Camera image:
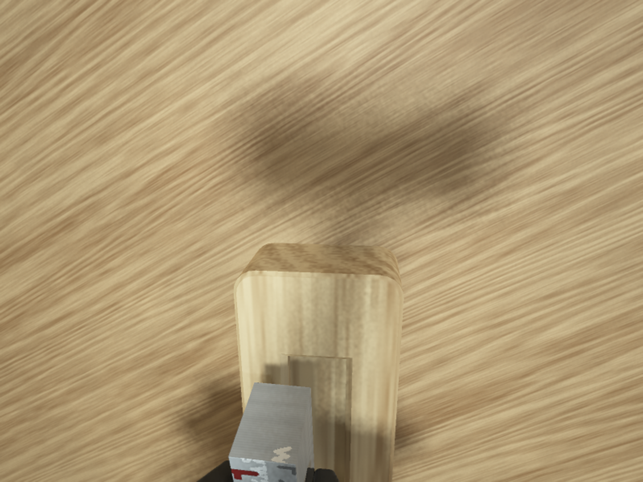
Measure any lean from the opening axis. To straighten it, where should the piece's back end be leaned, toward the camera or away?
It should be leaned toward the camera.

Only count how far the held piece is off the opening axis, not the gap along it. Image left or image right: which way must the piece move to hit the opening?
Image right

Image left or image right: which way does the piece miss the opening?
Image left

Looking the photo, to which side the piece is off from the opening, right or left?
Left

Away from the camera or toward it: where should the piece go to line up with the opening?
Away from it
